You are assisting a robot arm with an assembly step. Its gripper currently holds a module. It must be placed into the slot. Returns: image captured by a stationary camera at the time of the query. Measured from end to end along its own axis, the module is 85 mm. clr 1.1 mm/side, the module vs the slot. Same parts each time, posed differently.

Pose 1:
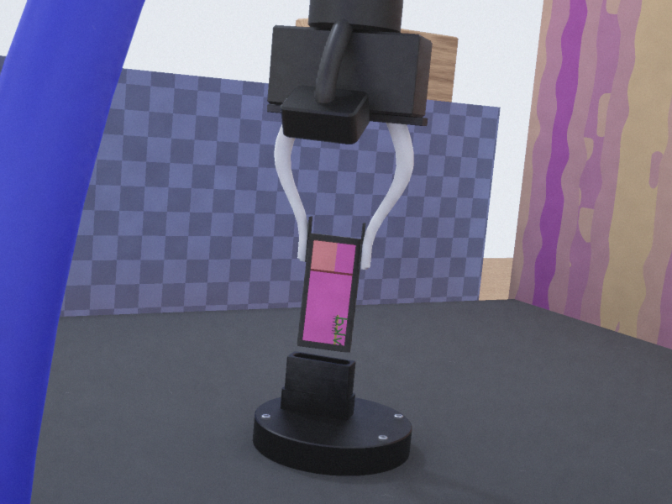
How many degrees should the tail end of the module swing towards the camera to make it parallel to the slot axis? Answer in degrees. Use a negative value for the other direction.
6
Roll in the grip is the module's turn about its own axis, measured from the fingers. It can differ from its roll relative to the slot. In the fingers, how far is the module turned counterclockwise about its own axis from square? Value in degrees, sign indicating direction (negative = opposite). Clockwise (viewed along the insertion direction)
8
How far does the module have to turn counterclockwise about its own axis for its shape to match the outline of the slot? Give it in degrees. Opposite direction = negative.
-8
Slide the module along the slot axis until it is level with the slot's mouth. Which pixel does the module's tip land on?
(322, 357)

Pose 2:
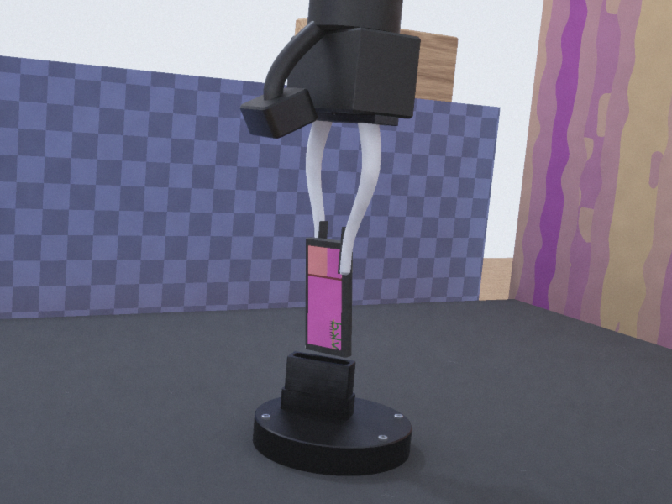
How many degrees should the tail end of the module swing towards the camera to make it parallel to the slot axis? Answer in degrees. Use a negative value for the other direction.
-1
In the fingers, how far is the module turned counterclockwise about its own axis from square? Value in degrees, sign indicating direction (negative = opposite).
24
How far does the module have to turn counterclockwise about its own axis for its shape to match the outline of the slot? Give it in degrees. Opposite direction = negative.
22
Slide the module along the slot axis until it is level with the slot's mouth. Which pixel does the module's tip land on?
(327, 357)

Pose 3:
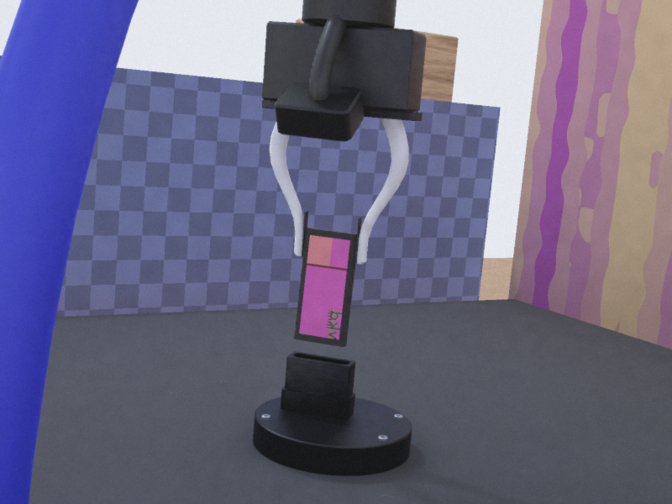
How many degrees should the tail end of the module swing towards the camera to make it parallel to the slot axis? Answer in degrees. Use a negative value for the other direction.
3
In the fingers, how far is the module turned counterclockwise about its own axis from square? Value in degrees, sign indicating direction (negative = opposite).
0
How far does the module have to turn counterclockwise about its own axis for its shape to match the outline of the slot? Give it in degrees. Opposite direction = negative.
0
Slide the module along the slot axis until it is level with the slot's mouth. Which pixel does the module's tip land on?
(318, 354)

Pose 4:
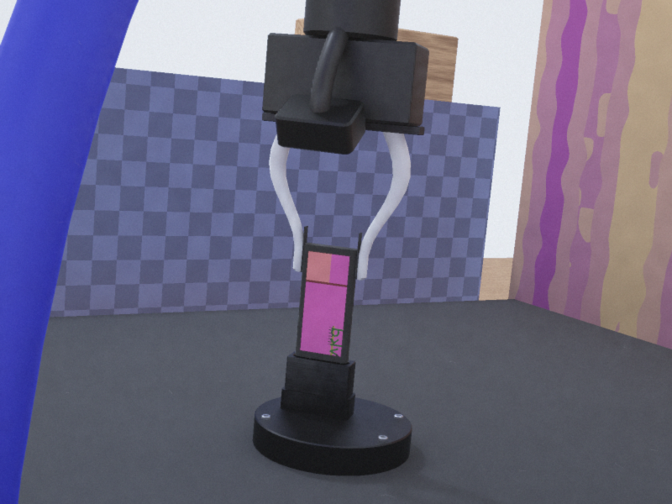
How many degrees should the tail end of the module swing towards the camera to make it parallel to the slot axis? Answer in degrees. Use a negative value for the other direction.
0
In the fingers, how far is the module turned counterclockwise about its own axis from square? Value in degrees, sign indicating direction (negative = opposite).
0
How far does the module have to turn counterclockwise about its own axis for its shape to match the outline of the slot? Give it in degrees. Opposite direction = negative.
0
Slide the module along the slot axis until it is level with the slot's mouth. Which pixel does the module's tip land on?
(321, 358)

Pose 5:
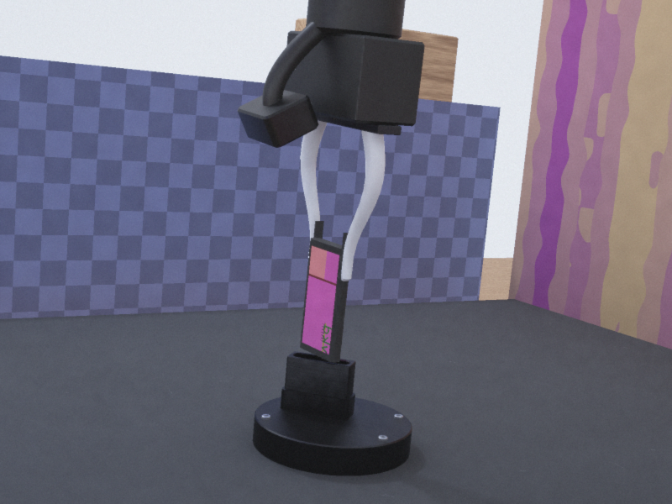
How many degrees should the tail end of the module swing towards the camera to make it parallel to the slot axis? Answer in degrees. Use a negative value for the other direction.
-3
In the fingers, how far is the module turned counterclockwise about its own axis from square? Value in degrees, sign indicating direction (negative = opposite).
11
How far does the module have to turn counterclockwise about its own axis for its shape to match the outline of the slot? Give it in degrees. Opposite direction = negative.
33
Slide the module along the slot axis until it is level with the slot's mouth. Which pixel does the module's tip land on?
(319, 357)

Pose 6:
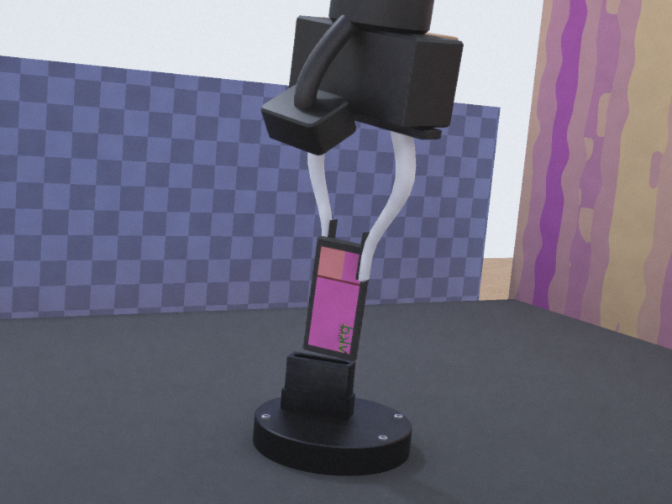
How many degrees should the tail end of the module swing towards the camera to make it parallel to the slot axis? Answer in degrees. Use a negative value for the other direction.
-8
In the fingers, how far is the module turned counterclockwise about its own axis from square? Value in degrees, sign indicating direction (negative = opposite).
29
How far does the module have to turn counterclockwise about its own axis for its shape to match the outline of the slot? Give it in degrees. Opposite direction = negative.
-1
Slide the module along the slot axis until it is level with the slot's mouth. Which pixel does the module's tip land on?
(328, 365)

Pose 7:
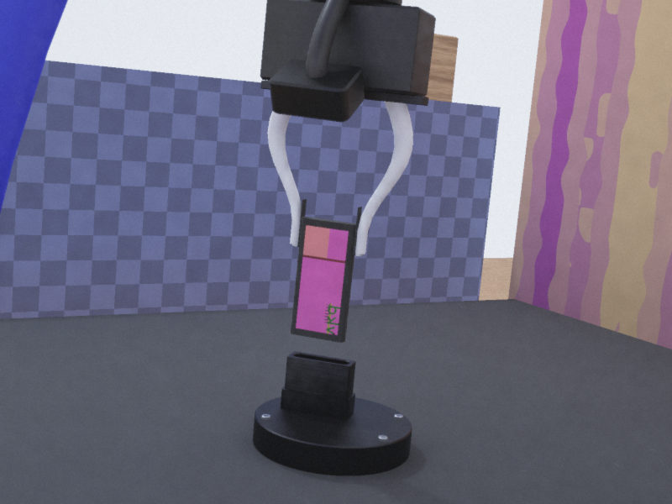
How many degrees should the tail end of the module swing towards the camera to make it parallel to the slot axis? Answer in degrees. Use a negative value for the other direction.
0
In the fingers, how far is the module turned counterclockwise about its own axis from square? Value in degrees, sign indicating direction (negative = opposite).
2
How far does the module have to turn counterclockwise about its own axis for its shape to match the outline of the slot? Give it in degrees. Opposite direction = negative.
0
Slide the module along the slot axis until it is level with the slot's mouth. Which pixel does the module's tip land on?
(315, 365)

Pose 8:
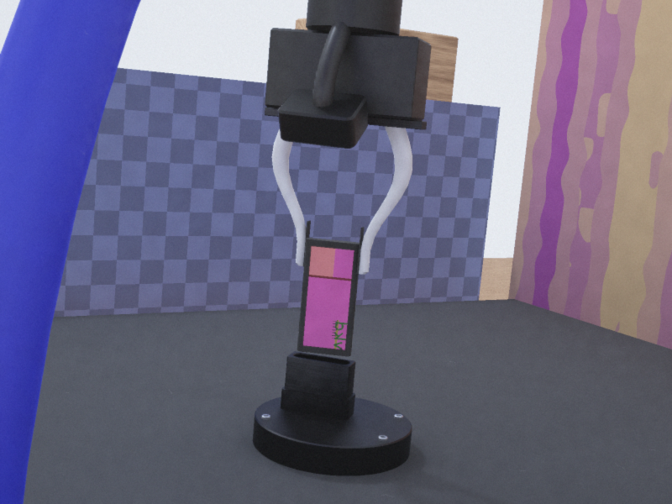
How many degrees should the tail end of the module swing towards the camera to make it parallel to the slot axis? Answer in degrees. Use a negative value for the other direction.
0
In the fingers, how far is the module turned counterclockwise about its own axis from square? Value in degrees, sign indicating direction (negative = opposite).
11
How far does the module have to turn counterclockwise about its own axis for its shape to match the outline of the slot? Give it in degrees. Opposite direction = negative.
-11
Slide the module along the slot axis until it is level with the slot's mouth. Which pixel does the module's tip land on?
(323, 357)
